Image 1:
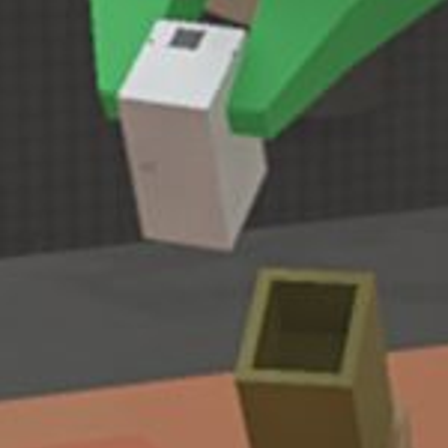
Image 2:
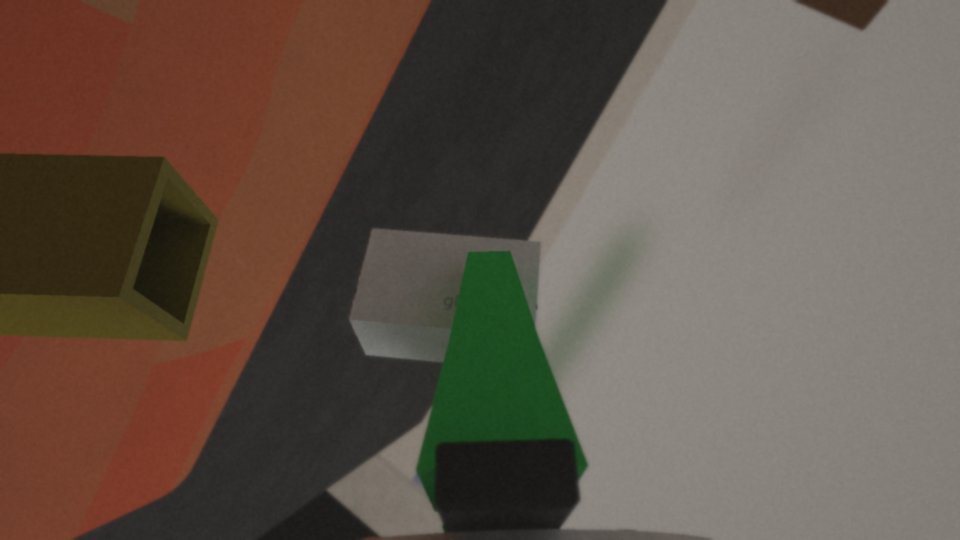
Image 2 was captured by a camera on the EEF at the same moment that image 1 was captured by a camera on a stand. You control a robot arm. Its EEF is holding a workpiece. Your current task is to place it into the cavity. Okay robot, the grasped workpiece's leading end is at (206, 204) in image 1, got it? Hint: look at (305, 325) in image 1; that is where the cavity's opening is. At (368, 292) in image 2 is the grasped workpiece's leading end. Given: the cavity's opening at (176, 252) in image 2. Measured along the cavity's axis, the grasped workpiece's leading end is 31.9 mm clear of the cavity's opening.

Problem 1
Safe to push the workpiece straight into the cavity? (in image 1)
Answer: Not yet. Tilt the workpiece's tail end 3° towards the camera, pivoting on its tip. Turn it 7° counterclockwise, as seen from its tail end. Move the workpiece 13.1 mm right and 5.4 mm towards the camera. Then slide it straight in.
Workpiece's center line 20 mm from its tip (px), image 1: (192, 121)
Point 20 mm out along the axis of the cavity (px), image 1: (292, 255)
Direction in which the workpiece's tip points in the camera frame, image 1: [0.05, 0.78, 0.63]
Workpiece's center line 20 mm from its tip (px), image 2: (468, 301)
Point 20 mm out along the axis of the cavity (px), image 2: (286, 255)
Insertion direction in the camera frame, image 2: [-1.00, -0.03, 0.04]
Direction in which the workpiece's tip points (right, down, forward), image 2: [-0.99, -0.08, 0.08]
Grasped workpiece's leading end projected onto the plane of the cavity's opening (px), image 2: (210, 287)
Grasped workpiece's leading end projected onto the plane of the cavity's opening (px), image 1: (230, 318)
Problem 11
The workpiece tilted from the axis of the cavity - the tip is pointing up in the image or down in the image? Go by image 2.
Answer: Up
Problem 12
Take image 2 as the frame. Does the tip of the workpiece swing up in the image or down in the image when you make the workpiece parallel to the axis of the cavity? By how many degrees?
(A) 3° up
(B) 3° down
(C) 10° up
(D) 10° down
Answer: B
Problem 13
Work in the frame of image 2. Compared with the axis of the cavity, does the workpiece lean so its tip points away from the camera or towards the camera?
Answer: Away
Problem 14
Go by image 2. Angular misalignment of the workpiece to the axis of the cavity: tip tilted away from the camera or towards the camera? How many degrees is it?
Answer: 2° away
